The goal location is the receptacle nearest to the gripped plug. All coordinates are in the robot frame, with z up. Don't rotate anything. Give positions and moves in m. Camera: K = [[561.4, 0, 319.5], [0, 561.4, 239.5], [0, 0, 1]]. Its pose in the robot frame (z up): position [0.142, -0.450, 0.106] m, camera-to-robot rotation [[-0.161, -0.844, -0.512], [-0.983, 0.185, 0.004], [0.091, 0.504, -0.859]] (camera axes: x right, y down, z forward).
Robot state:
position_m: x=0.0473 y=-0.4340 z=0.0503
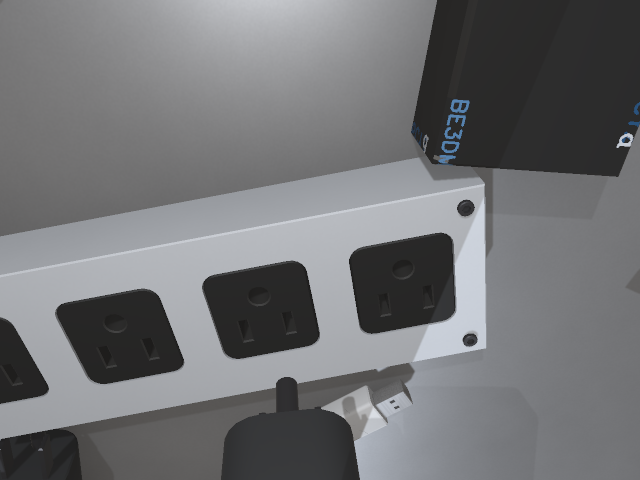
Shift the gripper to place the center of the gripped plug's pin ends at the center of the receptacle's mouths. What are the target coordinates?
x=0.0471 y=-0.4281 z=0.0153
